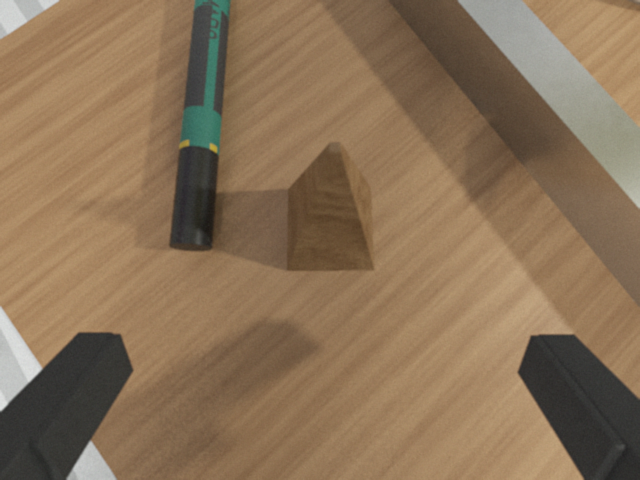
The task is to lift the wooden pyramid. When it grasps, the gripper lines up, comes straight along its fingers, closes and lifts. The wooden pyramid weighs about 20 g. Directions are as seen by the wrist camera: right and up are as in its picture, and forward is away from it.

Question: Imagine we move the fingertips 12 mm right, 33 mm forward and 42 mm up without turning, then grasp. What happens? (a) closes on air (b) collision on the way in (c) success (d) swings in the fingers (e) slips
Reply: c

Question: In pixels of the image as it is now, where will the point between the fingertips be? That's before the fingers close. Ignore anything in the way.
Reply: (357, 202)

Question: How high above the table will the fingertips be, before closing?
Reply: 26 mm

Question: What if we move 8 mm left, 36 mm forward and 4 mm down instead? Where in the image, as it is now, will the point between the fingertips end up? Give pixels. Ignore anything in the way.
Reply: (299, 331)

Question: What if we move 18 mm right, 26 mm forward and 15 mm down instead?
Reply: (378, 370)

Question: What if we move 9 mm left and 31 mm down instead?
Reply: (289, 472)

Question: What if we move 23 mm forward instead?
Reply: (323, 329)
